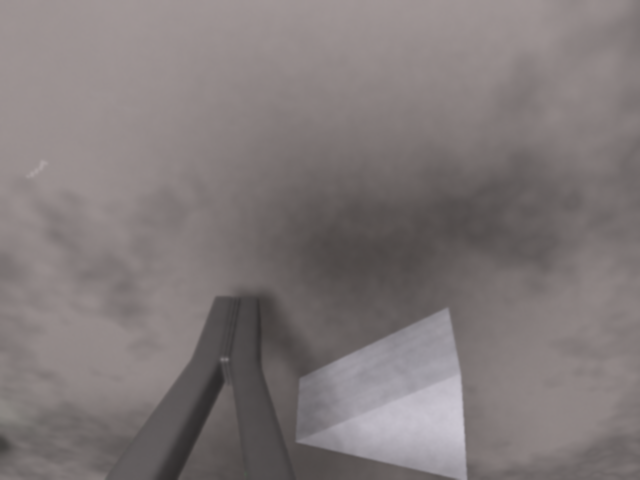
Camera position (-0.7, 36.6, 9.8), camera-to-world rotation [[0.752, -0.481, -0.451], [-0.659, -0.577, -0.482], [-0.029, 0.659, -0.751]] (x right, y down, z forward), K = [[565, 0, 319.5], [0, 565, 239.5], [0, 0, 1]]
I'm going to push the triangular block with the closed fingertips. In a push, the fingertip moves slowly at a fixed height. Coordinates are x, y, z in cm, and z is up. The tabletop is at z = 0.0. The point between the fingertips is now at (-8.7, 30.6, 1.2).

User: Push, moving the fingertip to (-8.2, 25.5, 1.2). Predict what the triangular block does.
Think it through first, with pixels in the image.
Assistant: The push goes from (238, 310) to (392, 400).
In the image, it goes mostly right.
The center of mass is at (403, 402). Projected to the push's height, it's at (403, 407).
The push's line passes through the center of mass.
Pushing right, through the center of mass, slides it with almost no turn.
Answer: It slides along with almost no turn.

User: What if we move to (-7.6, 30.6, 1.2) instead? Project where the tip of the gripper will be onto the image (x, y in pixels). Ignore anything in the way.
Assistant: (274, 287)
